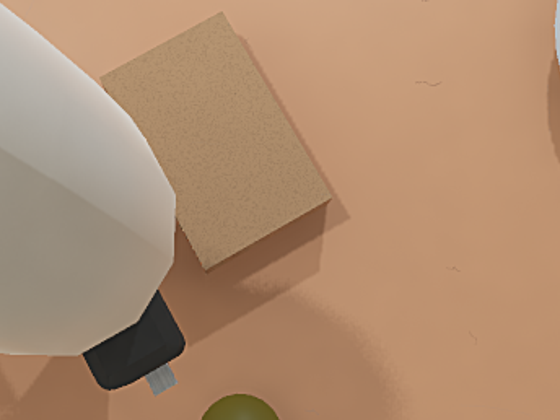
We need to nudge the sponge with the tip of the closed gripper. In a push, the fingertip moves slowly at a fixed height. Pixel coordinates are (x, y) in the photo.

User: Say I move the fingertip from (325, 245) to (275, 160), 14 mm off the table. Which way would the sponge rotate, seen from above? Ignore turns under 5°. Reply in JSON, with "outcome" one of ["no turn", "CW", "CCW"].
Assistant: {"outcome": "CCW"}
